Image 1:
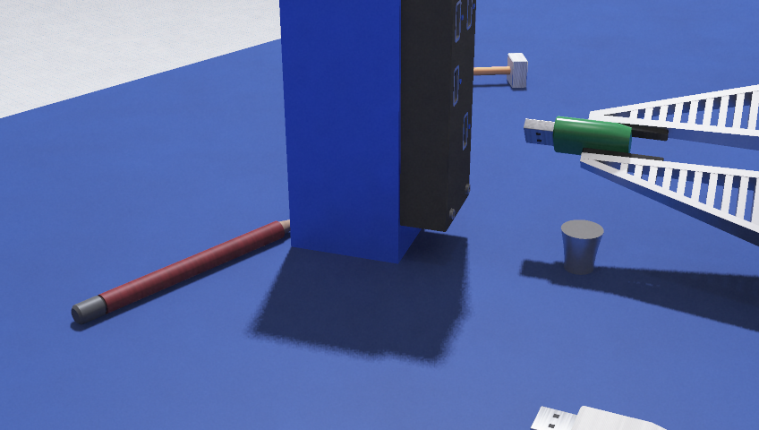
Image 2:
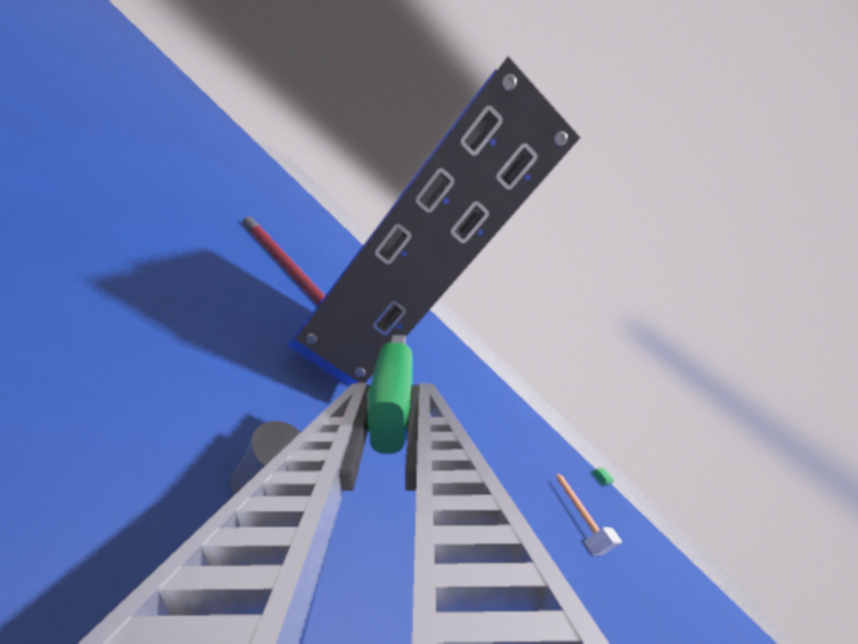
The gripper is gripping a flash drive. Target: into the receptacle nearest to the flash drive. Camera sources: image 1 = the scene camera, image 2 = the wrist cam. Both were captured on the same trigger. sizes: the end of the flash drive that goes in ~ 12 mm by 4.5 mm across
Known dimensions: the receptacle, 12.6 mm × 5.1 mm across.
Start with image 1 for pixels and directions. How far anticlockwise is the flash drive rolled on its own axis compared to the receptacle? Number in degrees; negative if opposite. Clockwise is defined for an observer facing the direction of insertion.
+39

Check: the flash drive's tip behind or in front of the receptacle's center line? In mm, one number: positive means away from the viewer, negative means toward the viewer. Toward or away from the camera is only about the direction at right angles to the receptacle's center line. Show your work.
Image 1: tip at (525, 130), receptacle at (465, 131)
Image 2: tip at (399, 351), receptacle at (389, 318)
Let g be the gap along the axis, d the offset away from image 1's camera, and s the offset downward in image 1
s ≈ -2.9 mm
In image 1 it looks 23.8 mm out along the axis: 0.98 g + 0.22 d = 23.8
In image 2 it looks 6.5 mm across the axis (right is positive): 0.72 d - 0.69 s = 6.5
Solving: g = 22.9 mm, d = 6.2 mm
Final answer: +6.2

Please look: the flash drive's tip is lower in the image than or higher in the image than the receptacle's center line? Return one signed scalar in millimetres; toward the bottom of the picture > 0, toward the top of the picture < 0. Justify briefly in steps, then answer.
Tip at (525, 130), receptacle at (465, 131)
Gap along the axis ≈ 23.0 mm
Pushed straight in, it lands at (469, 124)
Its miss has a component of 7.4 px toward the top of the picture
Scale that way ≈ 2.5 px/mm
Offset = 7.4 / 2.5 = 3.0 mm
Final answer: -3.0
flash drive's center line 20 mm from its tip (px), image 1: (575, 136)
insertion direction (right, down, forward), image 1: [-0.95, -0.14, 0.29]
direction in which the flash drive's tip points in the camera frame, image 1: [-0.95, -0.14, 0.29]
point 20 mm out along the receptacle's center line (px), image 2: (383, 337)
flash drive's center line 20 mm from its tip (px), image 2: (394, 380)
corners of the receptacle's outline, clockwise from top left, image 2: (393, 303), (403, 310), (385, 332), (375, 325)
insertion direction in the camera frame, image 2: [-0.02, -0.34, 0.94]
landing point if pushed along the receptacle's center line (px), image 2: (403, 327)

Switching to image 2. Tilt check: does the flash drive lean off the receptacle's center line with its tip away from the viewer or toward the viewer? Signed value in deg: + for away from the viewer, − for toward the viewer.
0
